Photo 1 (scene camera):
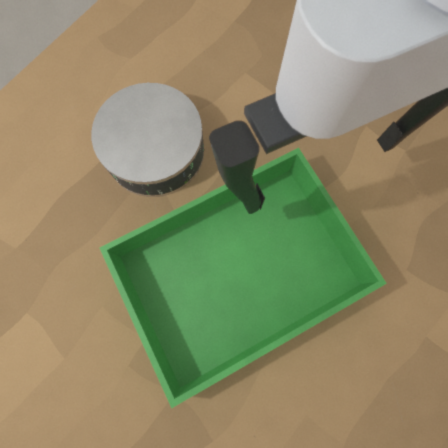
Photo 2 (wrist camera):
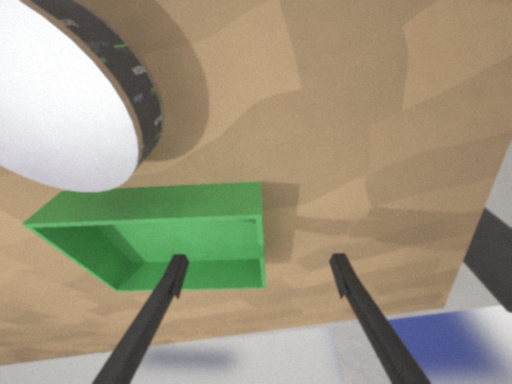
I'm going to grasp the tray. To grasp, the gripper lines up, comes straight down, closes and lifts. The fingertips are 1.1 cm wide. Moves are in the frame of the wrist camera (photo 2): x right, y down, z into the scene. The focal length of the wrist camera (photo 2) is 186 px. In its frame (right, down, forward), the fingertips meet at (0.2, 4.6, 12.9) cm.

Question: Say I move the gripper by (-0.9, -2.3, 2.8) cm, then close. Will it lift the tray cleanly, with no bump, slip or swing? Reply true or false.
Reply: true

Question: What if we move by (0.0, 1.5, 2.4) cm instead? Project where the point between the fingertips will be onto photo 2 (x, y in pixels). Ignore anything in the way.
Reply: (258, 265)

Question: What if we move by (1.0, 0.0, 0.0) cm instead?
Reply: (273, 257)

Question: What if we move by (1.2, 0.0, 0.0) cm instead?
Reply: (276, 257)

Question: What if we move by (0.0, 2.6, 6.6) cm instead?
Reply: (257, 260)
